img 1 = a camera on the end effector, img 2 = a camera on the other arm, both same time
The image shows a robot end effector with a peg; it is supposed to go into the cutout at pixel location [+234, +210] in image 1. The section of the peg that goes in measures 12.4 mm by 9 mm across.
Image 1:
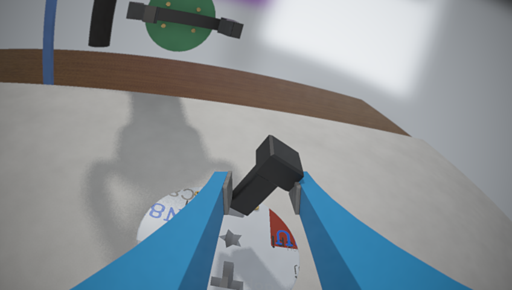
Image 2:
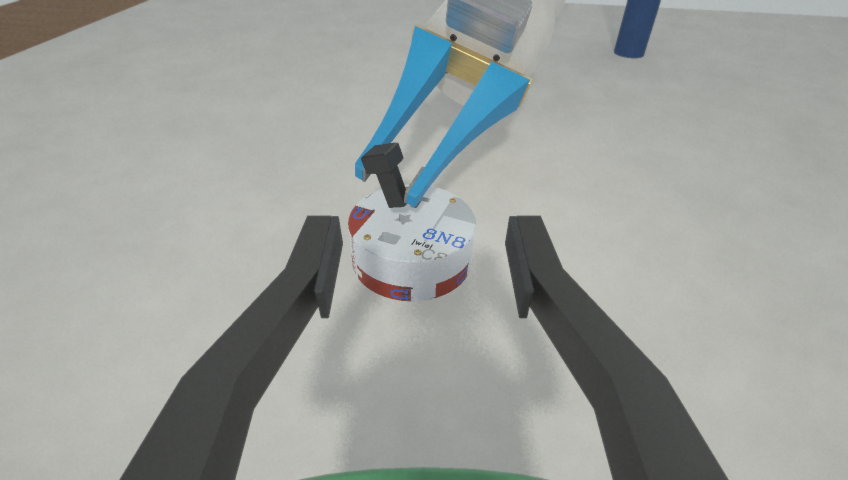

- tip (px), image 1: [238, 205]
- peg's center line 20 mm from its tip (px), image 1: [263, 179]
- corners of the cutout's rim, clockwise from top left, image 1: [224, 202], [245, 206], [244, 218], [222, 213]
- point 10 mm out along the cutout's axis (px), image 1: [237, 197]
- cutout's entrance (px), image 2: [389, 237]
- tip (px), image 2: [399, 203]
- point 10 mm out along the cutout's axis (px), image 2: [388, 225]
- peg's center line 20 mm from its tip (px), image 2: [388, 175]
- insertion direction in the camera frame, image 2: [-0.02, 0.77, 0.64]
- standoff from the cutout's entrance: 17.4 mm
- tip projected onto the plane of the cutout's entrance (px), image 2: [399, 225]
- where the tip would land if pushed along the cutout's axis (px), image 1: [231, 227]

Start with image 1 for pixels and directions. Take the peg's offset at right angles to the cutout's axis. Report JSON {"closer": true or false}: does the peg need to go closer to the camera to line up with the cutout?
{"closer": false}

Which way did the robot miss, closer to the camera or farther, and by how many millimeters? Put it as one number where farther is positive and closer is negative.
-13.8 mm

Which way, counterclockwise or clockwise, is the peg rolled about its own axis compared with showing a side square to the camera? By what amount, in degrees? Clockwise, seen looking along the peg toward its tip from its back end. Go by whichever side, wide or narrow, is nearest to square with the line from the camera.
26° counterclockwise

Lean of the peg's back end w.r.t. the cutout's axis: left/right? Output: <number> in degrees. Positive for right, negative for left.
20

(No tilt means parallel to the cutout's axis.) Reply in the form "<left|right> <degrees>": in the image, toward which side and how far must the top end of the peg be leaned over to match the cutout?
left 20

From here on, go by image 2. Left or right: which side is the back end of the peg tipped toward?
Left

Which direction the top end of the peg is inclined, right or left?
It is inclined to the left.
